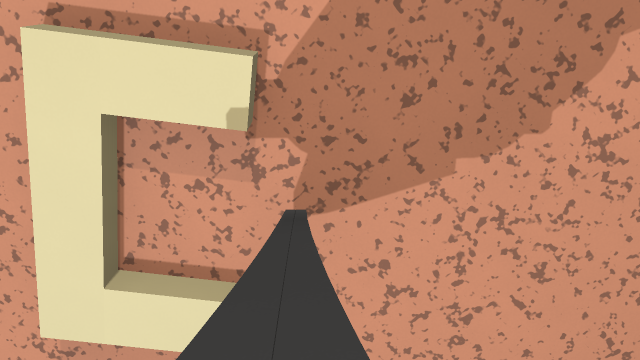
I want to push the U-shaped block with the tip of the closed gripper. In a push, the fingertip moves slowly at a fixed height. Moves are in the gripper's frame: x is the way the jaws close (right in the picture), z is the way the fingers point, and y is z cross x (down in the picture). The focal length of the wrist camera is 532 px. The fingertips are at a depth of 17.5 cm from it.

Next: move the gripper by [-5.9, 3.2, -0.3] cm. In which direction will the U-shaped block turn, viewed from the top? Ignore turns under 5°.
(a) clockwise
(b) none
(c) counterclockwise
a

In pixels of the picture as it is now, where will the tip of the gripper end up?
[131, 305]

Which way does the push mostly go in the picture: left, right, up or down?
left
